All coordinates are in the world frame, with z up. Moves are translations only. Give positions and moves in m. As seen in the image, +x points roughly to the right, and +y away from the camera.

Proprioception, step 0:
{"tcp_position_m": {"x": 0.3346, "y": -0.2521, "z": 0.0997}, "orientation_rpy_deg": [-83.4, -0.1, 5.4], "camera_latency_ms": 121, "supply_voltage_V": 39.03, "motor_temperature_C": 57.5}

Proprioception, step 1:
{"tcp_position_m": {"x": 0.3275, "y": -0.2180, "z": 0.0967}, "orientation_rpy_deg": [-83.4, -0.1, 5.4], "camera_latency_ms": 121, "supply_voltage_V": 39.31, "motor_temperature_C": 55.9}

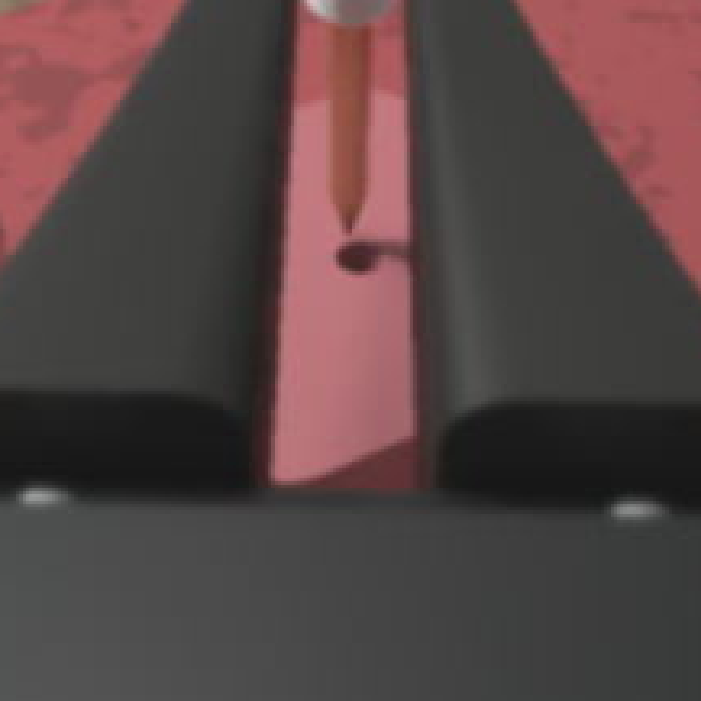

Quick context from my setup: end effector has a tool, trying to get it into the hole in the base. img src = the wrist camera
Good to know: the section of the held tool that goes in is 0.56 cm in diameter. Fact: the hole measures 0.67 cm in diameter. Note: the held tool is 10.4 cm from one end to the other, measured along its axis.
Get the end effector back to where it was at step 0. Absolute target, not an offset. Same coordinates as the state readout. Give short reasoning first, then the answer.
Now at {"x": 0.3275, "y": -0.2180, "z": 0.0967}
Move by {"x": 0.0071, "y": -0.0341, "z": 0.0030}
x: 0.3275 + 0.0071 = 0.3346
y: -0.2180 - 0.0341 = -0.2521
z: 0.0967 + 0.0030 = 0.0997
Answer: {"x": 0.3346, "y": -0.2521, "z": 0.0997}

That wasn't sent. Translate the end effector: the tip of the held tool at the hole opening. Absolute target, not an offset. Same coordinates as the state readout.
{"x": 0.3294, "y": -0.2213, "z": 0.0956}
